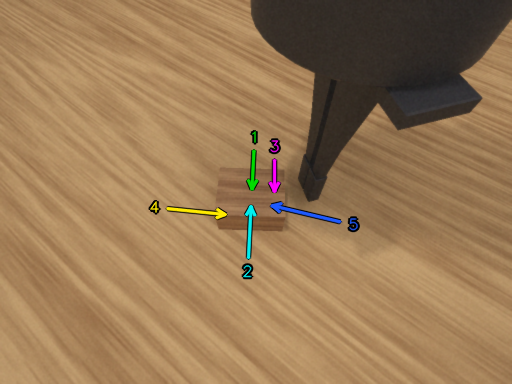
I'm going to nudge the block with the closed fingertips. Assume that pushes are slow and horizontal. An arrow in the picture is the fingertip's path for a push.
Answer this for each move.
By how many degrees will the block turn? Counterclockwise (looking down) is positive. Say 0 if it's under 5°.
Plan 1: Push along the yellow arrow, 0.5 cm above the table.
15
